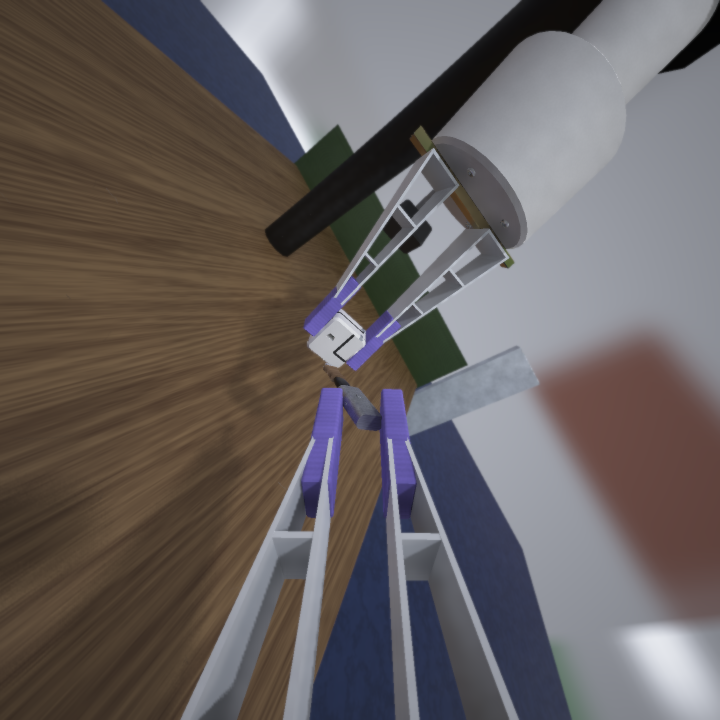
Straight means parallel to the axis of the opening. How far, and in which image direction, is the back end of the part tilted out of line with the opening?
22° to the right

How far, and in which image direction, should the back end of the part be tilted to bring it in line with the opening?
22° to the left

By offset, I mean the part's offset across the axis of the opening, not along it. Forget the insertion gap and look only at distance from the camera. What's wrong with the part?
Too far from the camera.

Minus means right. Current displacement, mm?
-2.0 mm

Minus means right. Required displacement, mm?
2.0 mm

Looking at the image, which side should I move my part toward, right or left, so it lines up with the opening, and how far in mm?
Left, 2.0 mm

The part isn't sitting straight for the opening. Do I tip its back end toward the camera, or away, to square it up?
Away

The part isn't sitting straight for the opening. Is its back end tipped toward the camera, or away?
Toward

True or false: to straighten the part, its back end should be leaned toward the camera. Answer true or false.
false
